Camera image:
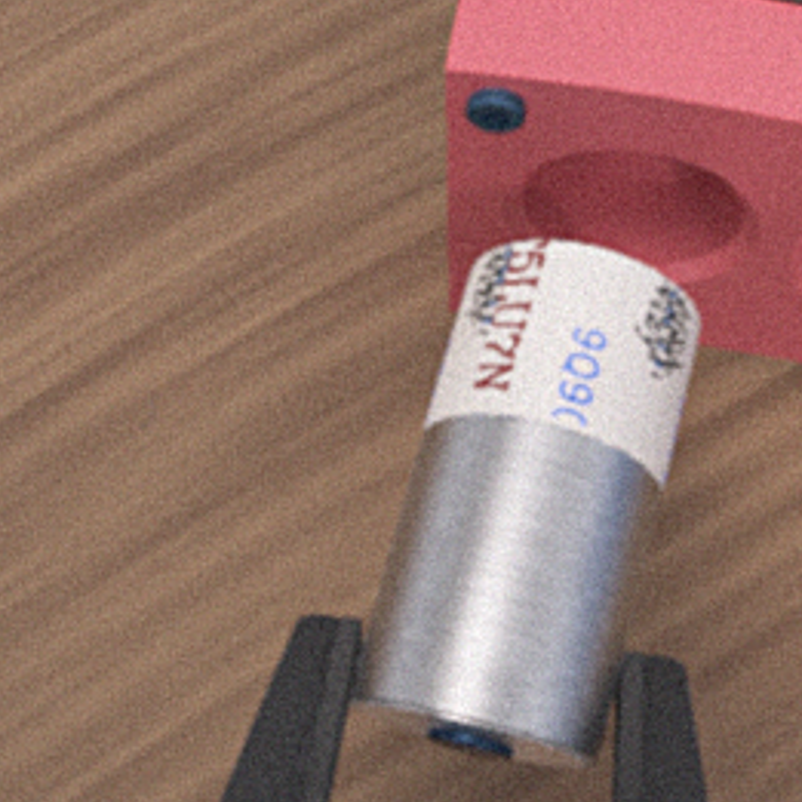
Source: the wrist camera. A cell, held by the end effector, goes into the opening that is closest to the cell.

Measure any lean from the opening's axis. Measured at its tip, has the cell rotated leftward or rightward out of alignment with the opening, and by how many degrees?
Rightward, 7°

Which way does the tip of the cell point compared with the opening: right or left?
Right

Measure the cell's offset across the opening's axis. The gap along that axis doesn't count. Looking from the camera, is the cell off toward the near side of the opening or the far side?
Near side

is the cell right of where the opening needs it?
no
